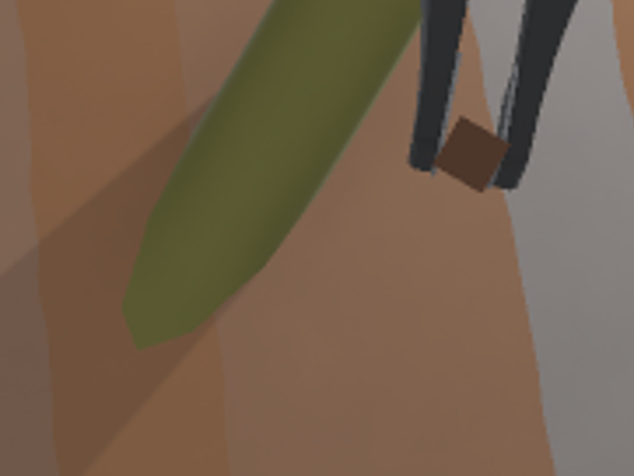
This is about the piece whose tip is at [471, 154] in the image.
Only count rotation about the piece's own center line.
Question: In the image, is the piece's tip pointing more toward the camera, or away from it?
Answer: toward
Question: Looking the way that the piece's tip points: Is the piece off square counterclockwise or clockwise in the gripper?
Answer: counterclockwise
